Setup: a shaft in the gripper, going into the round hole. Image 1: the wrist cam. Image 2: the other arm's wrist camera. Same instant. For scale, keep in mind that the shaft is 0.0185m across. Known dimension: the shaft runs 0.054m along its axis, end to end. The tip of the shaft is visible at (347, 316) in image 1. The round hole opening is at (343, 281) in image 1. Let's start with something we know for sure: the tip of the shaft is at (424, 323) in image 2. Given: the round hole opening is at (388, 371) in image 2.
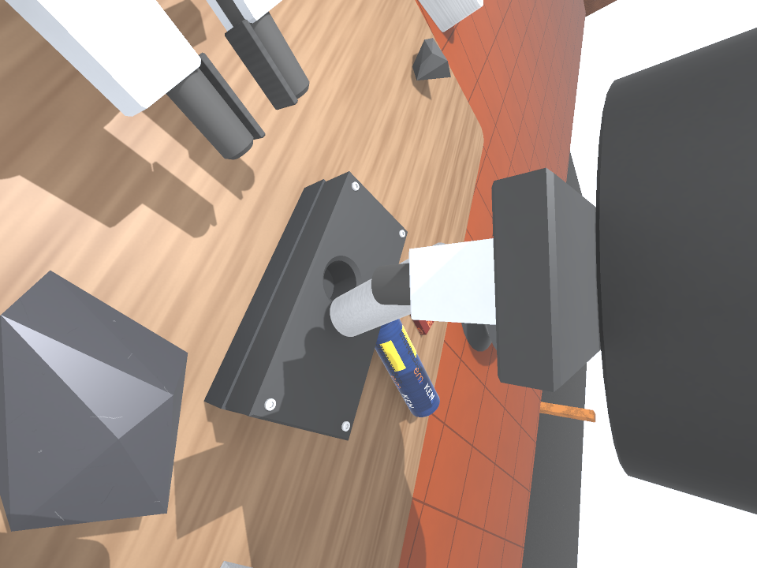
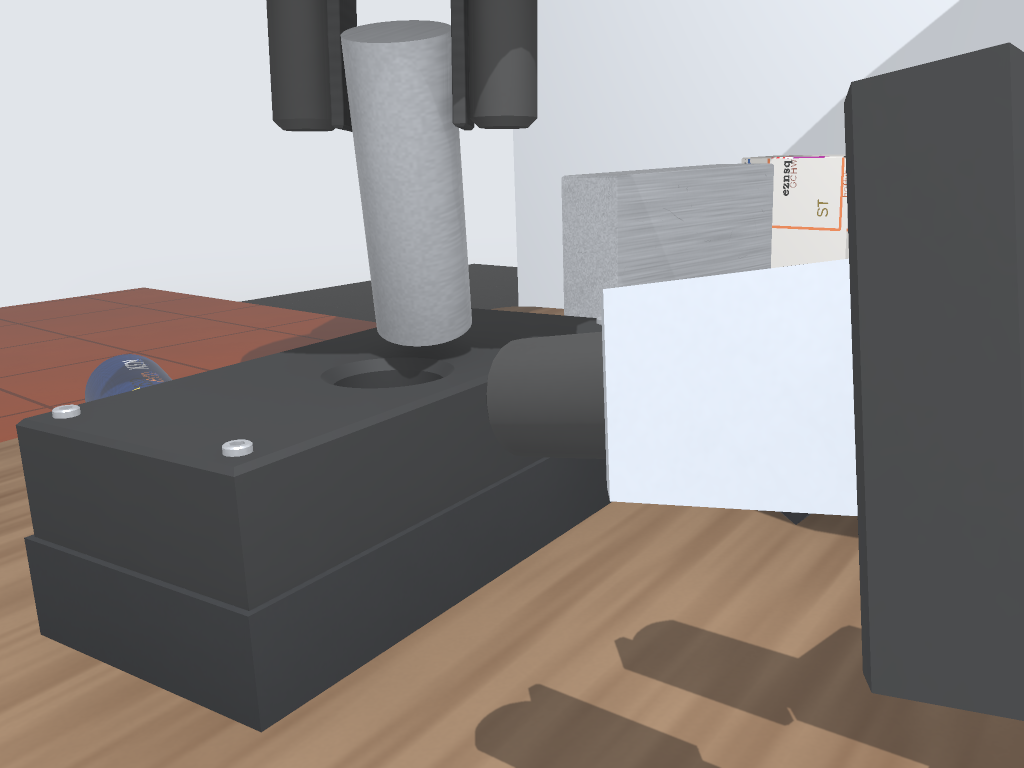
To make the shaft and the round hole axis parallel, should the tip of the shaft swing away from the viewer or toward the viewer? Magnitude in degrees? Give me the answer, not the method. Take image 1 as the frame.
1 degree toward

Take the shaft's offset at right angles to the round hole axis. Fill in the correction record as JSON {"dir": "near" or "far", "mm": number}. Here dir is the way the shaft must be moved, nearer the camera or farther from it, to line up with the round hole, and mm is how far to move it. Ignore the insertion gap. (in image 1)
{"dir": "far", "mm": 4}

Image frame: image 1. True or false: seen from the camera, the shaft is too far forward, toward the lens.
True

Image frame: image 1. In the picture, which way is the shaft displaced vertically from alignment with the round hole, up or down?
Down
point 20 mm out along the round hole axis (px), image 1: (375, 278)
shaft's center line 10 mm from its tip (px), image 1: (362, 309)
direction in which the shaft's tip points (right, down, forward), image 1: [-0.68, 0.35, 0.64]
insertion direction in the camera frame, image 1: [-0.74, 0.07, 0.66]
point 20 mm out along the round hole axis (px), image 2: (380, 261)
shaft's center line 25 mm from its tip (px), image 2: (412, 200)
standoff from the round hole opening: 6 mm
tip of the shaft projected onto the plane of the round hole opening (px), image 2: (426, 353)
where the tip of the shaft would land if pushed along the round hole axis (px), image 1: (338, 316)

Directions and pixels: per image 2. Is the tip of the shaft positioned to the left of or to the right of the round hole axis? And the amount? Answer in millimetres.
7 mm right
